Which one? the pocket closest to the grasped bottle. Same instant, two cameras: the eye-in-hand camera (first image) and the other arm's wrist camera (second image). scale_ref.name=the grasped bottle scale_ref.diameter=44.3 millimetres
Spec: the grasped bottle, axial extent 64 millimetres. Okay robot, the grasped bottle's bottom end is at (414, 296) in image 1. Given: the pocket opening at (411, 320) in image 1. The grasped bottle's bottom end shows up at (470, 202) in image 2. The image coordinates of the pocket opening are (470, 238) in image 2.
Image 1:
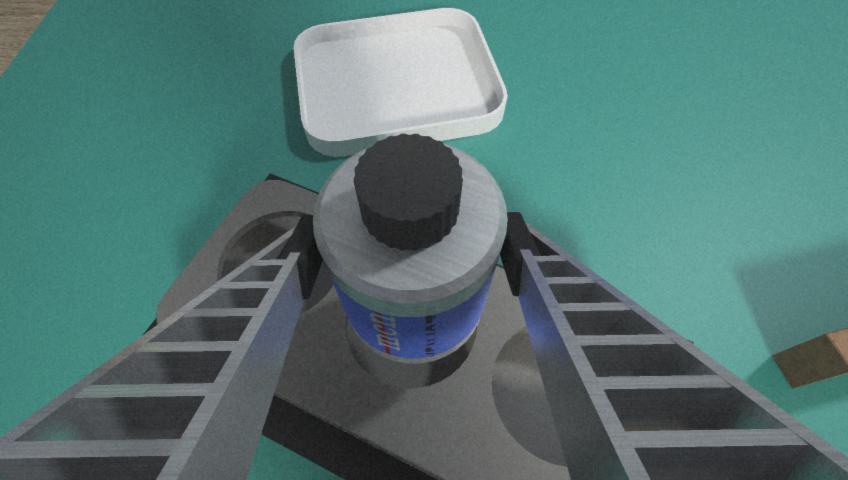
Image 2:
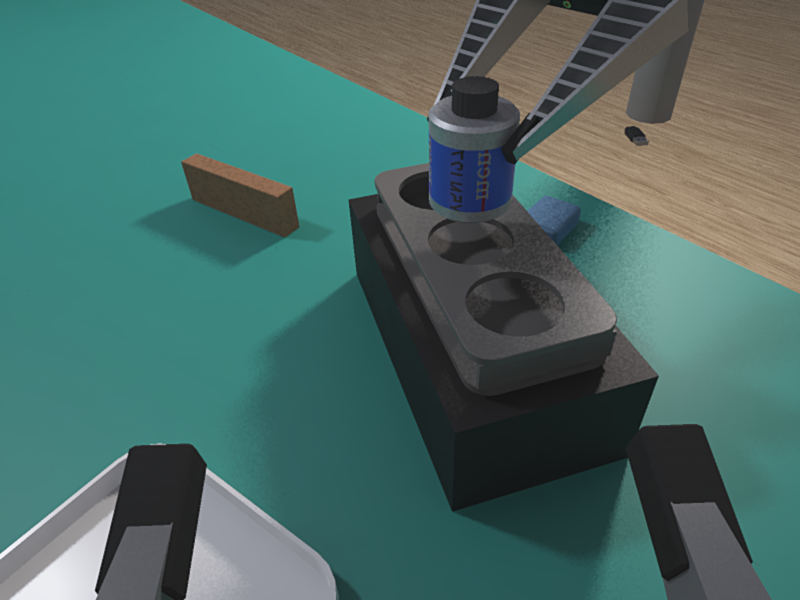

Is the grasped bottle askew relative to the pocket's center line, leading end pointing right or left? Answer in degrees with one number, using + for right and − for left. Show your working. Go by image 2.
Leading end at (470, 202)
50 mm back along its center line: (474, 114)
If it were straight, that would be at (474, 114)
The difference has a component of 0.1 px right
At about 2.07 px/mm, that's 0.1 / 2.07 = 0.0 mm
Its back end leans asin(0.0 / 50) = 0° that way
Answer: 0
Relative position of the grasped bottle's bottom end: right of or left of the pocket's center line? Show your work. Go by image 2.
Leading end at (470, 202), pocket at (470, 238)
Gap along the axis ≈ 23.0 mm
Pushed straight in, it lands at (468, 237)
Its miss has a component of 2.3 px left
Scale that way ≈ 1.77 px/mm
Offset = 2.3 / 1.77 = 1.3 mm
Answer: Left
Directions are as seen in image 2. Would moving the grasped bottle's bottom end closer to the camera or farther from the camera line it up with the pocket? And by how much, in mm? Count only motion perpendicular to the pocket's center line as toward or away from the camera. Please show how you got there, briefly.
Image 2: leading end at (470, 202), pocket at (470, 238)
Image 1: leading end at (414, 296), pocket at (411, 320)
Let g be the gap along the axis, d the offset away from image 2's camera, and s the offset to the right in image 2
s ≈ -1.3 mm
In image 2 it looks 19.5 mm out along the axis: 0.82 g + 0.58 d = 19.5
In image 1 it looks 7.5 mm out along the axis: 0.33 g - 0.76 d - 0.56 s = 7.5
Solving: g = 23.0 mm, d = 1.1 mm
Answer: Closer, 1.1 mm
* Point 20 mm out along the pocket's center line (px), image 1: (409, 300)
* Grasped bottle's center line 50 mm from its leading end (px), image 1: (410, 213)
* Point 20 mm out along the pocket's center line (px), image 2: (472, 208)
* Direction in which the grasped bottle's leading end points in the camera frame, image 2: [0.04, 0.75, 0.66]
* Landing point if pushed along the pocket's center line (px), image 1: (416, 320)
